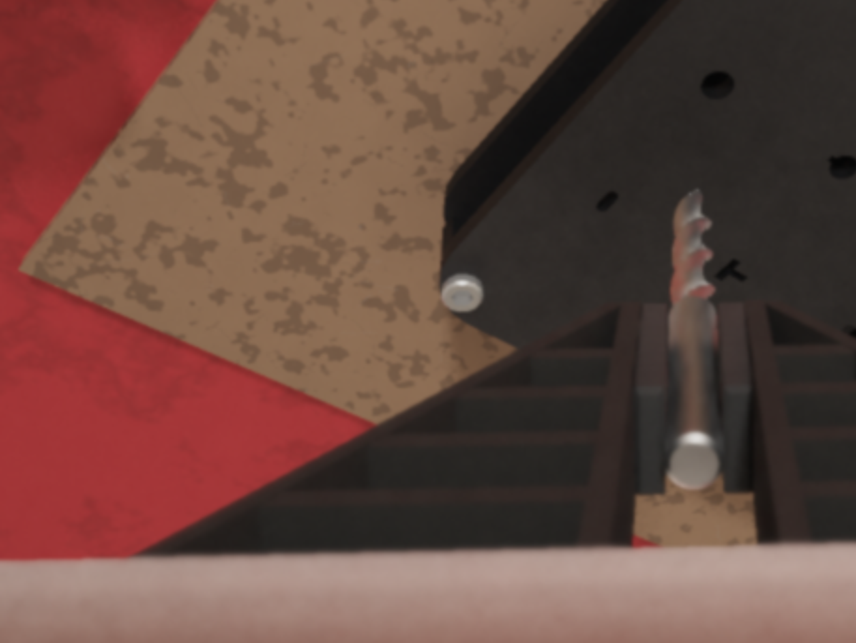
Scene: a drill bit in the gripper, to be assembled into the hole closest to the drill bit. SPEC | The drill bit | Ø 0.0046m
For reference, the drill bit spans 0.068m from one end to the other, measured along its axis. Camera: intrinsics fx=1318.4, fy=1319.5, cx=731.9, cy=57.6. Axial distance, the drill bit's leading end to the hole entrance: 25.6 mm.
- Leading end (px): (692, 206)
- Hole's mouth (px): (717, 85)
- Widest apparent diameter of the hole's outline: 34 px
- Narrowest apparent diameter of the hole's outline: 28 px
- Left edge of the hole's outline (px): (701, 89)
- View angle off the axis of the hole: 34°
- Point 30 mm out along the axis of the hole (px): (750, 217)
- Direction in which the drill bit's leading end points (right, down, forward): [-0.03, -0.18, 0.98]
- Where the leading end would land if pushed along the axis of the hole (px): (670, 95)

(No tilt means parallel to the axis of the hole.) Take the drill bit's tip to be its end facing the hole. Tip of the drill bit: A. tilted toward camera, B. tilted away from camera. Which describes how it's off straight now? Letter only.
B

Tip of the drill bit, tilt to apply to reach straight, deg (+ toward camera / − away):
23°

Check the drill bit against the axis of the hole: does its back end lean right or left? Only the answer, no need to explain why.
Left

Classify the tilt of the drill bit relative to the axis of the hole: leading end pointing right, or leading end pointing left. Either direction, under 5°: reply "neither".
neither
